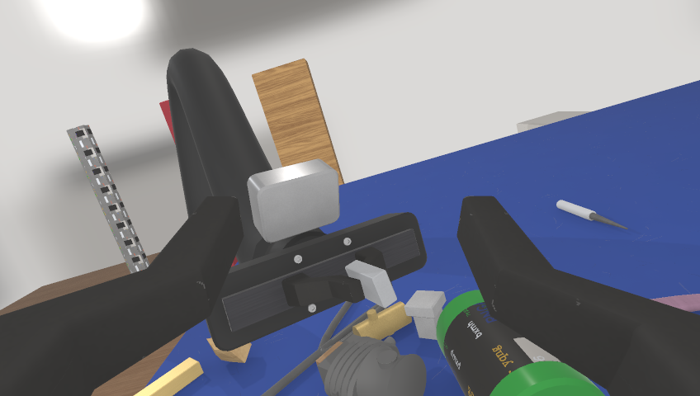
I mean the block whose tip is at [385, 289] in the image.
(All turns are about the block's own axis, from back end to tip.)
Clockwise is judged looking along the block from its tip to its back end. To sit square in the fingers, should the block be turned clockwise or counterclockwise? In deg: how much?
10.5 degrees clockwise
